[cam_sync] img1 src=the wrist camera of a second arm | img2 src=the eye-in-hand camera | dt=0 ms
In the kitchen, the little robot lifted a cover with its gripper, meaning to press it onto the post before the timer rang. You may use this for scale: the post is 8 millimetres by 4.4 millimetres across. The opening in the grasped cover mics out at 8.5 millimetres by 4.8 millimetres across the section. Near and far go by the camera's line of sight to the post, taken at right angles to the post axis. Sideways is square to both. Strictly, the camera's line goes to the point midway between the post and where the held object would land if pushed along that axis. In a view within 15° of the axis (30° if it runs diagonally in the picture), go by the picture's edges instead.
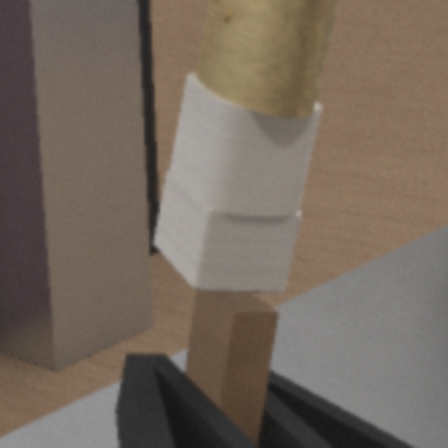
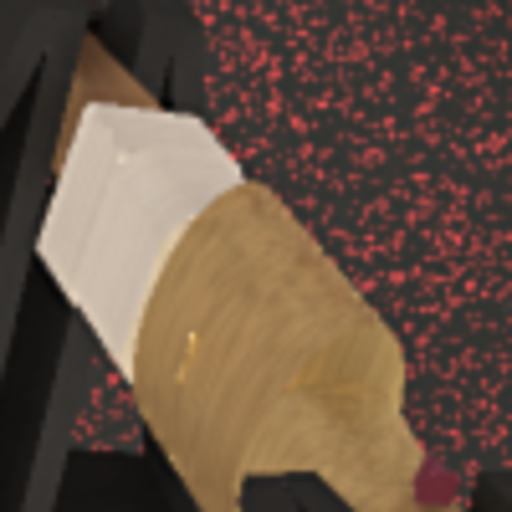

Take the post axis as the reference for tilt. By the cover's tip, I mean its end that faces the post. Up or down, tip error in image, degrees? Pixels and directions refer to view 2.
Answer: Up 3.9°
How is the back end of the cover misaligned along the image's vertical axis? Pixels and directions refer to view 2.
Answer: Tilted down
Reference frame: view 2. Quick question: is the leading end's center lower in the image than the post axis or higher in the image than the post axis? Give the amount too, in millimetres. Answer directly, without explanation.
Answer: higher, 0.4 mm
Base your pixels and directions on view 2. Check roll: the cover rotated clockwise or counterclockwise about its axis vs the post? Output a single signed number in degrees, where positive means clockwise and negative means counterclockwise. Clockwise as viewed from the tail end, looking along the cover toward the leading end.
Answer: 4.6
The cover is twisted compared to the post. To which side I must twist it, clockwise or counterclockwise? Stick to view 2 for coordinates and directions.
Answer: Counterclockwise
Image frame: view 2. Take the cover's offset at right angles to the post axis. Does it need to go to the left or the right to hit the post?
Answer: right
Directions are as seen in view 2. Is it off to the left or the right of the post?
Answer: left
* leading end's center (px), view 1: [215, 268]
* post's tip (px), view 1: [237, 297]
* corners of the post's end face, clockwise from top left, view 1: [197, 284], [239, 284], [279, 312], [234, 312]
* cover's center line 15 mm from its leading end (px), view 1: [245, 123]
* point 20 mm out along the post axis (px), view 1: [268, 100]
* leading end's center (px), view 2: [116, 183]
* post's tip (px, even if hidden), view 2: [135, 172]
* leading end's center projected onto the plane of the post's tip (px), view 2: [102, 167]
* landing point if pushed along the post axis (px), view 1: [211, 297]
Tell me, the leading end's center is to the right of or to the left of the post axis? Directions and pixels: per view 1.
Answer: left
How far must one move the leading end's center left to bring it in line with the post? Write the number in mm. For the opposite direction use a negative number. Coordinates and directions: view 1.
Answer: -2.3
